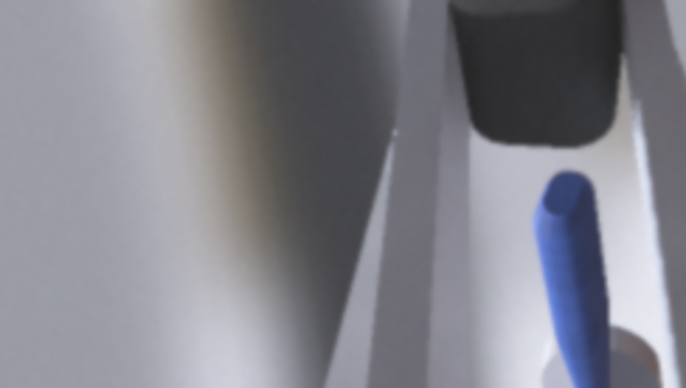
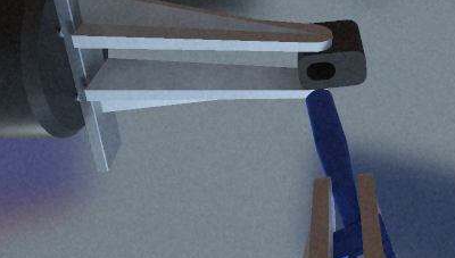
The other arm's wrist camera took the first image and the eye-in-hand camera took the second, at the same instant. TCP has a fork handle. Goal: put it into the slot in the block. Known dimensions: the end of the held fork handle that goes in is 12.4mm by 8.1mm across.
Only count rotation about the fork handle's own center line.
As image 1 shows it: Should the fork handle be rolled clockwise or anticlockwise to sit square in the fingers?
Anticlockwise

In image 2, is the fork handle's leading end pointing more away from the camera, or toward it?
Away
